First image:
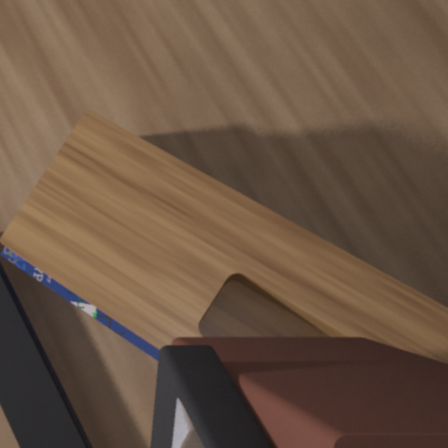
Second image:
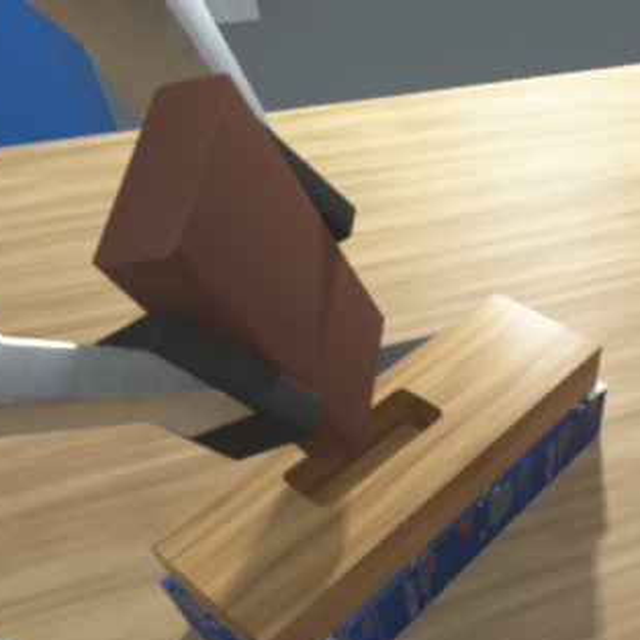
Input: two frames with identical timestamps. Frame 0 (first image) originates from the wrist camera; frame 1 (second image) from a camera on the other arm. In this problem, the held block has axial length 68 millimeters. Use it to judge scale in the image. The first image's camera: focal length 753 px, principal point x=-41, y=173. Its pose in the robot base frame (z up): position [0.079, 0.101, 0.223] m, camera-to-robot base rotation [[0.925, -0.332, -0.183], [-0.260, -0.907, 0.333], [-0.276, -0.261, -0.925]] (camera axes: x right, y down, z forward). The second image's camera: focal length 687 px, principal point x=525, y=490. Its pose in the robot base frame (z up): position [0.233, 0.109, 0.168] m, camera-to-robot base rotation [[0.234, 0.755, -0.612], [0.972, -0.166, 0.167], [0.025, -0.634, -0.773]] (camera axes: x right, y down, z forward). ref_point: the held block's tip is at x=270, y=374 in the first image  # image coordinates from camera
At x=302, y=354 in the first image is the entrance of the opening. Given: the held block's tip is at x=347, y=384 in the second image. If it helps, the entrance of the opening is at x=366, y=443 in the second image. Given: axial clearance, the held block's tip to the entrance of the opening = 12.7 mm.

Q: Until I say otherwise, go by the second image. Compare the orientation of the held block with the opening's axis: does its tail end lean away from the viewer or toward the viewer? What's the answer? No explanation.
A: Toward
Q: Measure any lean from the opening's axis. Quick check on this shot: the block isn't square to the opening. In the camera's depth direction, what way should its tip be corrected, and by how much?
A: Toward the camera, 11°
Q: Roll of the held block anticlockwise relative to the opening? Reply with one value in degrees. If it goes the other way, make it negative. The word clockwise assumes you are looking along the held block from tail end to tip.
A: 34
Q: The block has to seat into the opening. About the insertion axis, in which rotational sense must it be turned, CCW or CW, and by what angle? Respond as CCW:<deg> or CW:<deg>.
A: CW:34
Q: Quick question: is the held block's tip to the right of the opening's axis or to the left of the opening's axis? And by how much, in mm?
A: 1.3 mm left
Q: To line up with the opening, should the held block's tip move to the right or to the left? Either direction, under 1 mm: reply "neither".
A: Right
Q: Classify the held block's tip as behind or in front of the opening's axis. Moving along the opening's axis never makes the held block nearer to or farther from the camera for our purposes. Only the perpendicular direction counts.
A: Behind
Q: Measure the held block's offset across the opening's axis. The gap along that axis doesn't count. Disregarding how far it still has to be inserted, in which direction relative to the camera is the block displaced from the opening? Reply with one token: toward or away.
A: away
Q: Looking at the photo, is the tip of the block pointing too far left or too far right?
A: It's pointing too far right.
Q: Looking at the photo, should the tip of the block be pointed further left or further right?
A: It should be pointed further left.
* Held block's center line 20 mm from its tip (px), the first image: x=316, y=398
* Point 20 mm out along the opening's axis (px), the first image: x=317, y=350
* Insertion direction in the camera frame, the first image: [0.28, 0.26, 0.93]
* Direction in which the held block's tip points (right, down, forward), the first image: [0.00, 0.05, 1.00]
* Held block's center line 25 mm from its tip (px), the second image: x=296, y=323
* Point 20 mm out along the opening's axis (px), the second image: x=353, y=385
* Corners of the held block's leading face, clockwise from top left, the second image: x=332, y=320, x=385, y=314, x=364, y=455, x=306, y=459
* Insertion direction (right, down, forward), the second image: [-0.02, 0.63, 0.77]
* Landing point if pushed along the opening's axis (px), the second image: x=355, y=420
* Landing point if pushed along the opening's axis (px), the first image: x=264, y=374
